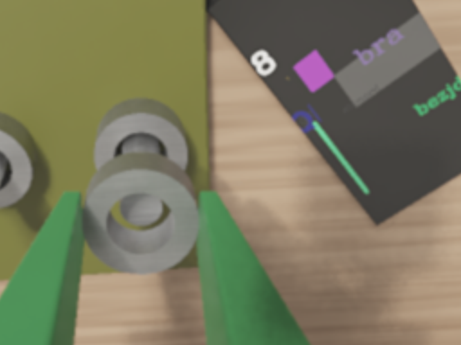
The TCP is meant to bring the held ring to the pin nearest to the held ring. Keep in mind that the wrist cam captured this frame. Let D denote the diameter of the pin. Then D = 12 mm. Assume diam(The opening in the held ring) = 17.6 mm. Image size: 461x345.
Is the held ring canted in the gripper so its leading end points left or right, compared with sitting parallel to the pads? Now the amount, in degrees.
0 degrees

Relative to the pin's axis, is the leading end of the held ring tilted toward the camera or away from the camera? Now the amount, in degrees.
Away, 6 degrees

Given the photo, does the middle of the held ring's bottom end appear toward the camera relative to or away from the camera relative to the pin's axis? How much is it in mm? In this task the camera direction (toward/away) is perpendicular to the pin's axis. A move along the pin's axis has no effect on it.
Toward, 2.7 mm

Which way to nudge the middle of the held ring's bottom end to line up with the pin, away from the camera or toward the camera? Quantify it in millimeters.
Away, 2.7 mm
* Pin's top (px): (141, 207)
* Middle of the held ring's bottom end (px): (140, 202)
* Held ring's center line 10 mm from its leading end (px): (140, 218)
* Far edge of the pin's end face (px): (141, 225)
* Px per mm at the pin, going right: 3.6
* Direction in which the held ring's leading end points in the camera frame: [0.01, -0.47, 0.88]
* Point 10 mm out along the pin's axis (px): (141, 227)
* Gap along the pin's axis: 1.7 mm
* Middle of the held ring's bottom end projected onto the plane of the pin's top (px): (140, 199)
